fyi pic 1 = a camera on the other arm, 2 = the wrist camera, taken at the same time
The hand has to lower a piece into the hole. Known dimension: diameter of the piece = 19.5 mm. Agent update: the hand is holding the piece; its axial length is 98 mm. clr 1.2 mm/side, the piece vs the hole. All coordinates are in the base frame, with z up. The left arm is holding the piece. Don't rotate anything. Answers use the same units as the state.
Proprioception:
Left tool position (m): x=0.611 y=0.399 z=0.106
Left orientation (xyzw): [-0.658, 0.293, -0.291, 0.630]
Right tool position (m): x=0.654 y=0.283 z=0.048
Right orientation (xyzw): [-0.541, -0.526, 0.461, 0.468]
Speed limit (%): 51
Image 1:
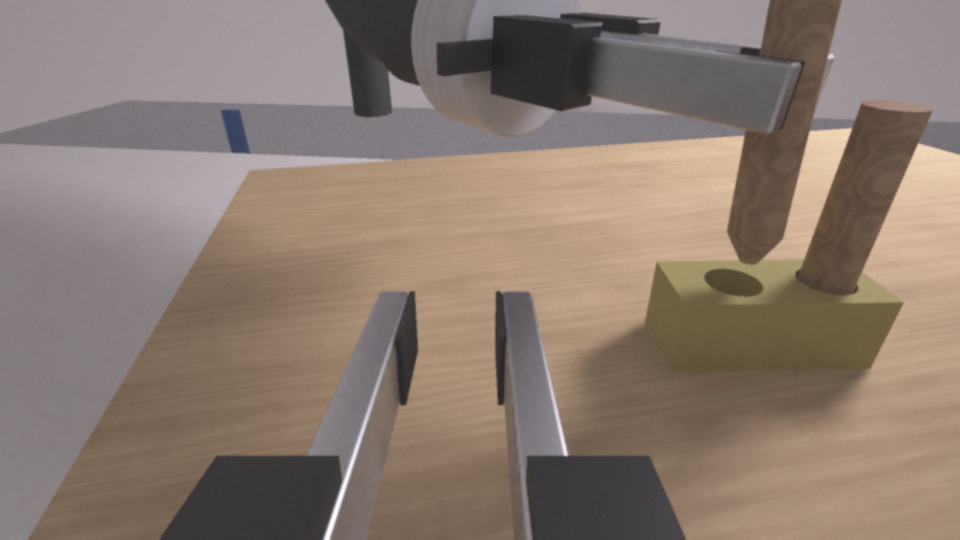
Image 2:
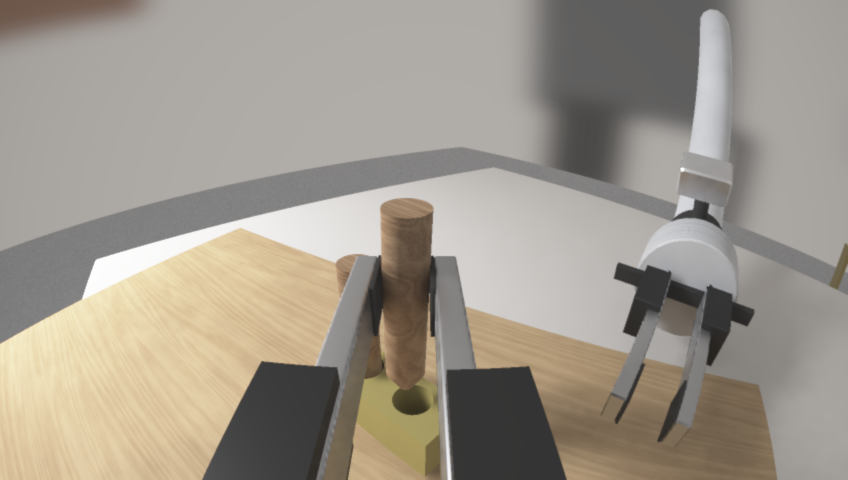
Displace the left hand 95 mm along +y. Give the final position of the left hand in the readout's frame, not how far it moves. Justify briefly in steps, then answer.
Now at x=0.611 y=0.399 z=0.106
Move by x=0.000 y=0.095 z=0.000
x: 0.611 + 0.000 = 0.611
y: 0.399 + 0.095 = 0.494
z: 0.106 + 0.000 = 0.106
Answer: x=0.611 y=0.494 z=0.106
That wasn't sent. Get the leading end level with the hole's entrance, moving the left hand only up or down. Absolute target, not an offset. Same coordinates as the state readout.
x=0.611 y=0.399 z=0.097
